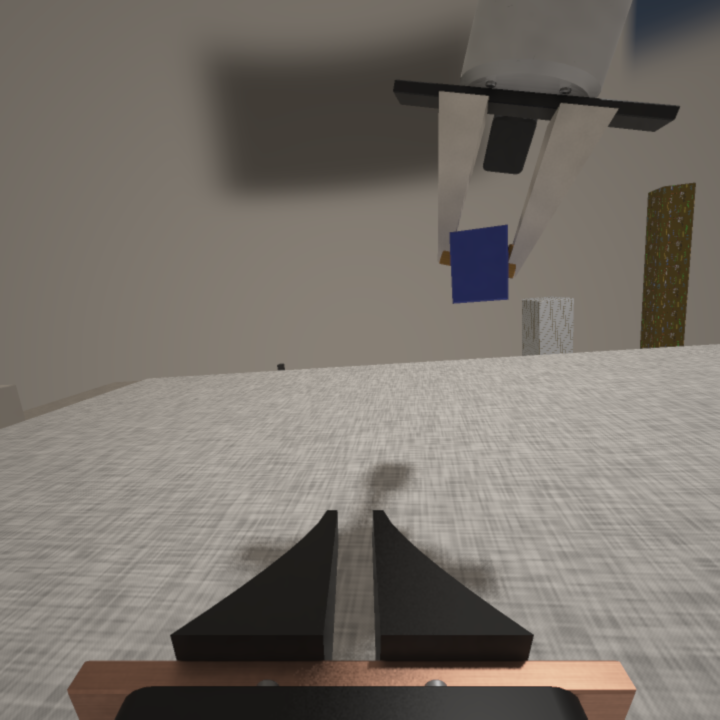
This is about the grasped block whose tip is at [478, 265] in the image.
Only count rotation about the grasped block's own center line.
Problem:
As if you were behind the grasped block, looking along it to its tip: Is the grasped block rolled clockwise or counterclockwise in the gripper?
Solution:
clockwise

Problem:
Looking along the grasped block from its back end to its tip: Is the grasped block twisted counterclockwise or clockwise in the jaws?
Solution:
clockwise

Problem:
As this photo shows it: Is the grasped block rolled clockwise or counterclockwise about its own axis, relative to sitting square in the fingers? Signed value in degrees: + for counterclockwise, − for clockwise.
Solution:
17
